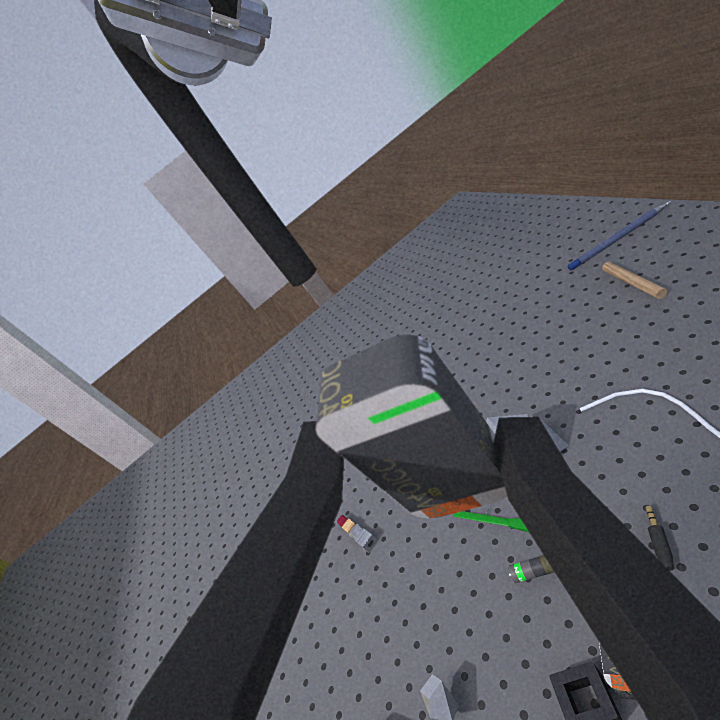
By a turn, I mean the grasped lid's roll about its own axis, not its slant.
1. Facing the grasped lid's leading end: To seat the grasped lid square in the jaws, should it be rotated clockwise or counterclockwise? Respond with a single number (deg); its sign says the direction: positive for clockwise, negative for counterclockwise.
-30

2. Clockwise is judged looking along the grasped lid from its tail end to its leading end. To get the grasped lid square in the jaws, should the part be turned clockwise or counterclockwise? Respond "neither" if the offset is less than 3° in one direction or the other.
Clockwise

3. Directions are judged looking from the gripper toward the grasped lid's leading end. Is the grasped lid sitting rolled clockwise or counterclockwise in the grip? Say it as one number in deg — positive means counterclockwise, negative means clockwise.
30

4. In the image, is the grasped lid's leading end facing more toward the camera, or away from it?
Away

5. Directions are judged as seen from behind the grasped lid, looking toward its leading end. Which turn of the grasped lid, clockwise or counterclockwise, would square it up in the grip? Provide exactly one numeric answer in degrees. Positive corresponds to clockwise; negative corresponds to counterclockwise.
30
